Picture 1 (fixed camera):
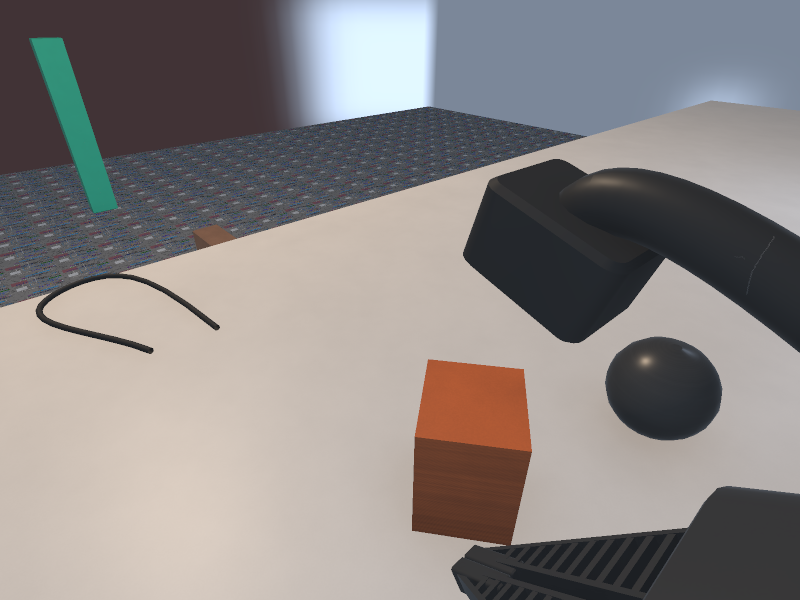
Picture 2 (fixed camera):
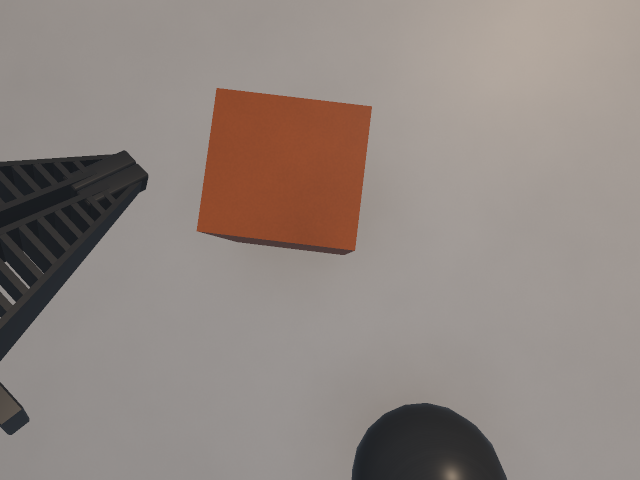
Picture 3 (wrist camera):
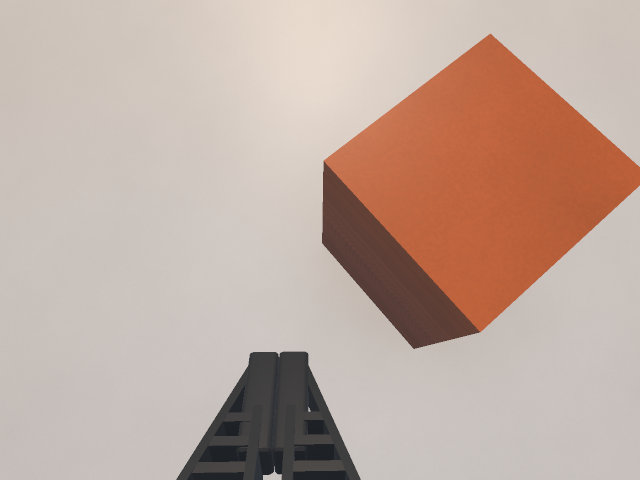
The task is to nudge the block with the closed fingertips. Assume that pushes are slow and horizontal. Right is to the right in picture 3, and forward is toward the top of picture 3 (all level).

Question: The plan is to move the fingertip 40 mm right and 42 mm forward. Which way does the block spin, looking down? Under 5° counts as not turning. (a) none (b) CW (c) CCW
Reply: b

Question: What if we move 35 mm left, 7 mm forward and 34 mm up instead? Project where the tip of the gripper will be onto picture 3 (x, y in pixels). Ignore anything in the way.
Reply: (73, 319)

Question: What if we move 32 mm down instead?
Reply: (288, 365)
